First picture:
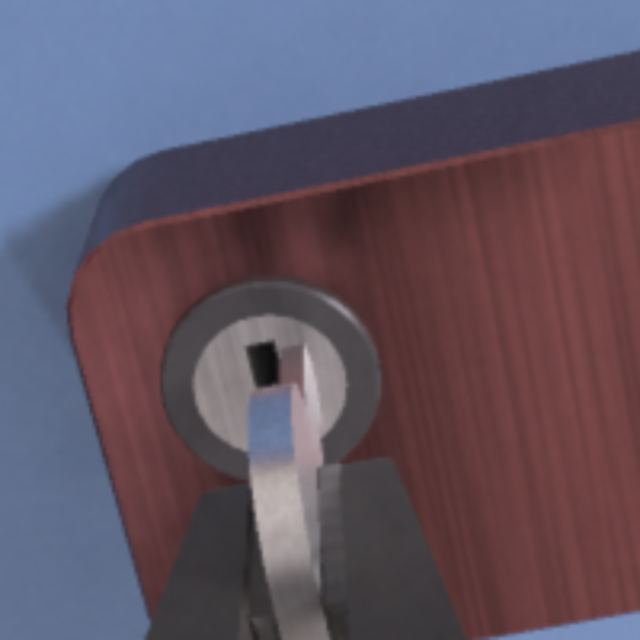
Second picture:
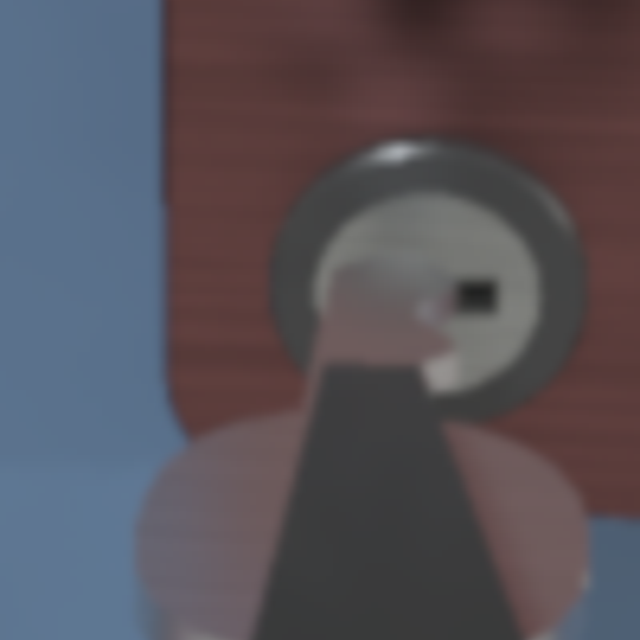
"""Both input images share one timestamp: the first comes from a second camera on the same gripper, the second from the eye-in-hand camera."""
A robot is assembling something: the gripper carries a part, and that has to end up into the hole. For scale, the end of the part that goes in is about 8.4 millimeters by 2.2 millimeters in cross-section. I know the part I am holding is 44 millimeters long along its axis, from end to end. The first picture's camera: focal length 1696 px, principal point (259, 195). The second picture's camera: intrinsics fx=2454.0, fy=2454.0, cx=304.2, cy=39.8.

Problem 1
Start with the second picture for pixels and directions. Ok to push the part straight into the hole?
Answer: No. Shift the part 0.18 cm right and 0.34 cm away from the camera. Then push it straight in.
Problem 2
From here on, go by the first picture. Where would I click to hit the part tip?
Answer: (302, 375)
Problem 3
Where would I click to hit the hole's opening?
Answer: (270, 386)
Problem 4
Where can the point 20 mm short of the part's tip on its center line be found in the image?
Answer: (302, 472)
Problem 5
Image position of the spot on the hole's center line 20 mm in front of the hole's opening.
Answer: (267, 488)
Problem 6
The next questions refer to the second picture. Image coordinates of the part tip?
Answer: (400, 267)
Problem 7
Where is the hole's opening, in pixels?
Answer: (427, 294)
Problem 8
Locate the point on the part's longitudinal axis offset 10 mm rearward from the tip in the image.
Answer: (390, 343)
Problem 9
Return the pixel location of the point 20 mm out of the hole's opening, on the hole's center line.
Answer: (420, 458)
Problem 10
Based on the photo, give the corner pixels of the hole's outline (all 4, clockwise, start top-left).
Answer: (358, 271), (499, 278), (497, 318), (357, 311)
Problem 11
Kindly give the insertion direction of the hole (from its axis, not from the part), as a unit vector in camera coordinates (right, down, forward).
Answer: [0.07, -0.37, 0.93]
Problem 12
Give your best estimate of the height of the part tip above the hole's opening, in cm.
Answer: 0.31
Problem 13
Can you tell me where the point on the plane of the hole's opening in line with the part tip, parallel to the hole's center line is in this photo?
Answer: (402, 245)
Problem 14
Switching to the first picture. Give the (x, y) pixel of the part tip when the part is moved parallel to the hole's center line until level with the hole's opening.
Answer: (302, 362)
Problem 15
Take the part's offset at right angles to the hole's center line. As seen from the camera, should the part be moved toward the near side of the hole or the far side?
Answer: far
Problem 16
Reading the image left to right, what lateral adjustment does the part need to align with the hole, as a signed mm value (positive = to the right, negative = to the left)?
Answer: -3.0 mm
